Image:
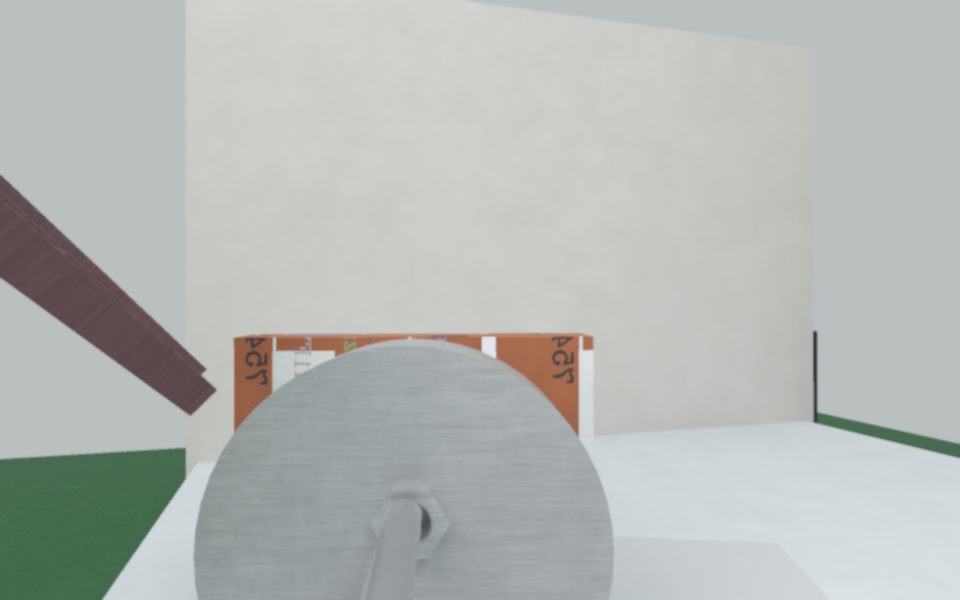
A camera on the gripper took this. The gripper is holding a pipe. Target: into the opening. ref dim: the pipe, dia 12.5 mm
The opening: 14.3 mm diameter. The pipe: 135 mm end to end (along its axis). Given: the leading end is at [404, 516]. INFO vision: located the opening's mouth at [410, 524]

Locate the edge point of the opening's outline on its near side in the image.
[415, 505]
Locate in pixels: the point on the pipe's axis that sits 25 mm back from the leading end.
[397, 546]
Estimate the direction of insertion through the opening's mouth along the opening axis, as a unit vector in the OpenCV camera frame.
[-0.02, 0.00, 1.00]
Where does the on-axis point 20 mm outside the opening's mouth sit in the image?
[404, 548]
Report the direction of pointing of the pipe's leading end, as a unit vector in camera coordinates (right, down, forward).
[-0.05, 0.00, 1.00]
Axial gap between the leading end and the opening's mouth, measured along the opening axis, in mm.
7 mm
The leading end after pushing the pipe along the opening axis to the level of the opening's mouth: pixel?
[406, 509]
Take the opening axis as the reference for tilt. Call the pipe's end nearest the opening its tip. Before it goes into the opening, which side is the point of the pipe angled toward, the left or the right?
It's angled toward the left.
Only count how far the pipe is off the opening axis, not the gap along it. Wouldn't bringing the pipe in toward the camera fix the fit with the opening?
No
